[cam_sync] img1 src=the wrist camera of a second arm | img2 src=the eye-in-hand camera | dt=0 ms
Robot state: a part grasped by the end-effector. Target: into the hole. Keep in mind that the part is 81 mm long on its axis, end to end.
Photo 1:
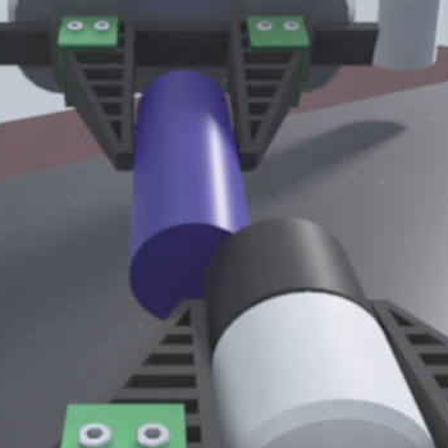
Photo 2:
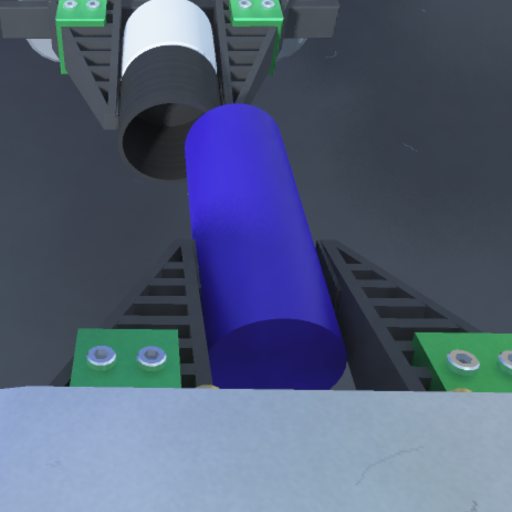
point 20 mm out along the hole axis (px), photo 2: (172, 189)
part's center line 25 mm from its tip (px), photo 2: (242, 197)
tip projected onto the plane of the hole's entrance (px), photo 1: (193, 282)
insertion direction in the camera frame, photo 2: [0.02, -0.74, 0.67]
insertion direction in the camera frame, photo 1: [0.00, 0.53, -0.85]
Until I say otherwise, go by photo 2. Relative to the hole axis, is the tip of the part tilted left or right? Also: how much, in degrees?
left, 1°
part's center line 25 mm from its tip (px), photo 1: (189, 215)
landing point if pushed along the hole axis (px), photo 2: (232, 142)
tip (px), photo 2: (232, 146)
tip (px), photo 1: (193, 277)
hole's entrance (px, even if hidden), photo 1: (276, 284)
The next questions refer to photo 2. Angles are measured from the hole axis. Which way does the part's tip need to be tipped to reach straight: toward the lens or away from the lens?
Toward the lens, by 7°.
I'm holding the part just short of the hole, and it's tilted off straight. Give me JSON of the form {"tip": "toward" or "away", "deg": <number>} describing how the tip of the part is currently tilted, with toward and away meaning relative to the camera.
{"tip": "away", "deg": 7}
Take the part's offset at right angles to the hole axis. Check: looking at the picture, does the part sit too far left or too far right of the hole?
Too far right
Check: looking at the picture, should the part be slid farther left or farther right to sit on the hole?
Farther left
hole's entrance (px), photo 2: (171, 143)
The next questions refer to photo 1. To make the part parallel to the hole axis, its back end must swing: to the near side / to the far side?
far side
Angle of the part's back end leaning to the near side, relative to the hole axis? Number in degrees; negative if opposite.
+7
